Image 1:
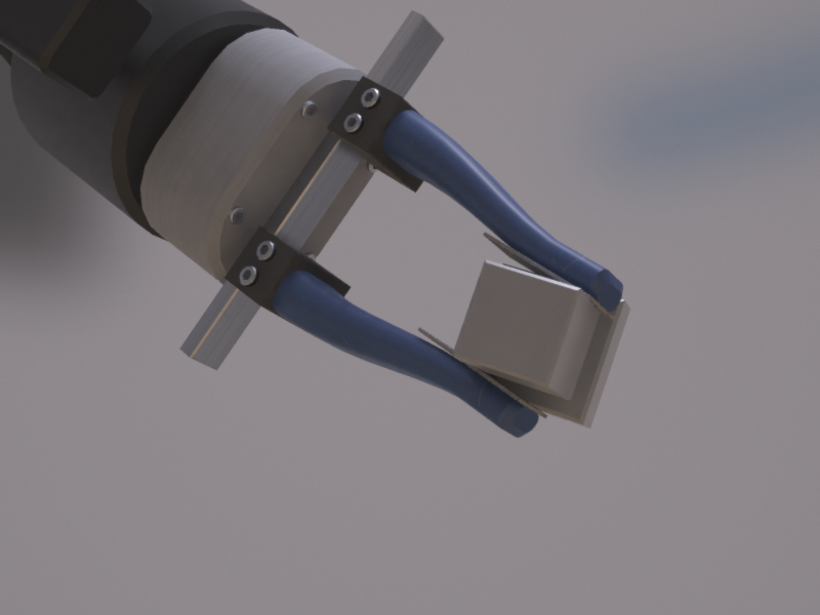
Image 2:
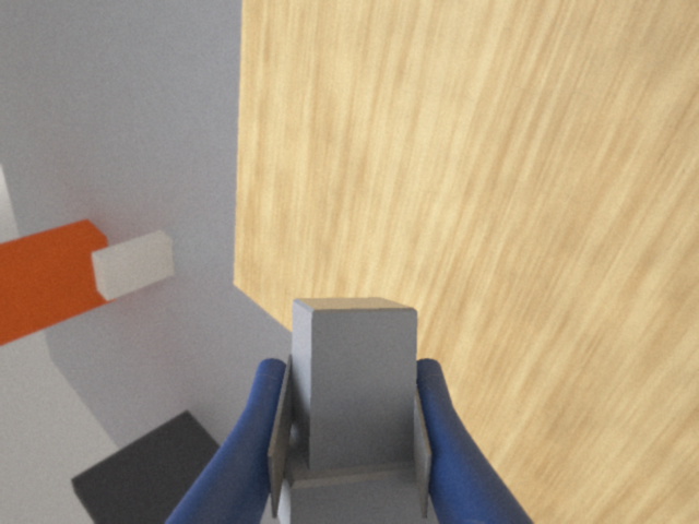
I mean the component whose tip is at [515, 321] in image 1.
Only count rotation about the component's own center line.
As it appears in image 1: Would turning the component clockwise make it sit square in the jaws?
Yes
